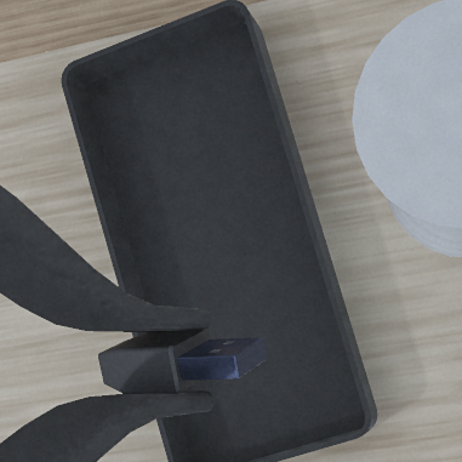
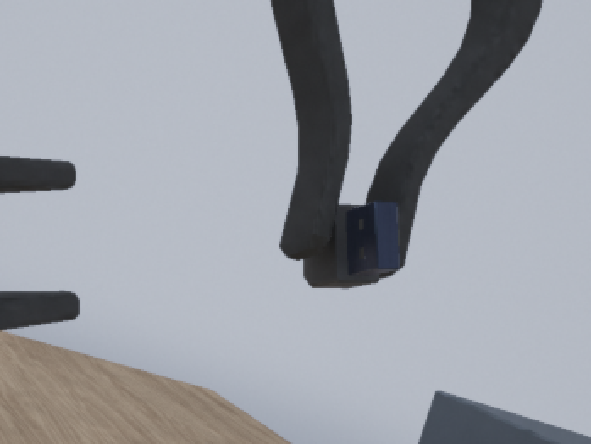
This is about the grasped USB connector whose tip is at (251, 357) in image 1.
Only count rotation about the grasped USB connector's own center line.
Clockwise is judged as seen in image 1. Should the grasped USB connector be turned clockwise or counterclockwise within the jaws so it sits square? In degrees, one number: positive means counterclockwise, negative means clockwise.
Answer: -16.3
